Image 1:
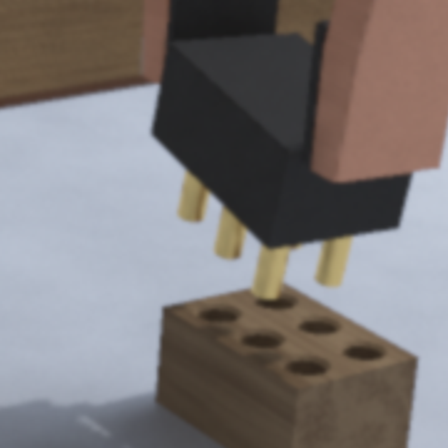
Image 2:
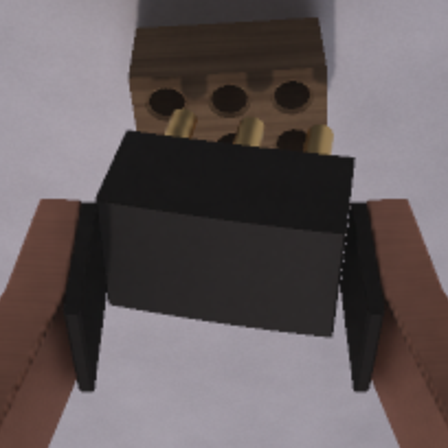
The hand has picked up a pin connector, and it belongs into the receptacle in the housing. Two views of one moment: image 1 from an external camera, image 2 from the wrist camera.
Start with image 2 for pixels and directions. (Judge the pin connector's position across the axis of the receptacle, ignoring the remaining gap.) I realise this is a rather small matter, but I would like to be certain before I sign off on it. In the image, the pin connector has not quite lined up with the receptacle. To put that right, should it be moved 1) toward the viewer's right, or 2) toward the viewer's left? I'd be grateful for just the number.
2

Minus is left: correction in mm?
-3.5 mm

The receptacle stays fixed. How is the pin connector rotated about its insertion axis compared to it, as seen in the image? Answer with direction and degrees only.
clockwise 4 degrees

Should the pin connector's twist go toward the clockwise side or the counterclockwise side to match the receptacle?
counterclockwise

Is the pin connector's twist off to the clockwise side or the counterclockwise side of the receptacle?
clockwise

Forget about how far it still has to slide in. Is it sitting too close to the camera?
Yes

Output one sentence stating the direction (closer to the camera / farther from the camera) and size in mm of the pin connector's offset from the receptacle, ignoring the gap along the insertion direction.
The pin connector is 5.4 mm closer to the camera.

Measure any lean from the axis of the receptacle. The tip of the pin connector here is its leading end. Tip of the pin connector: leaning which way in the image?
Right

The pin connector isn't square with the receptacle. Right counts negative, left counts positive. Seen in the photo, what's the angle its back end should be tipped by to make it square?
-11°

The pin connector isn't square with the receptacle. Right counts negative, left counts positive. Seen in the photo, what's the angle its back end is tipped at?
11°
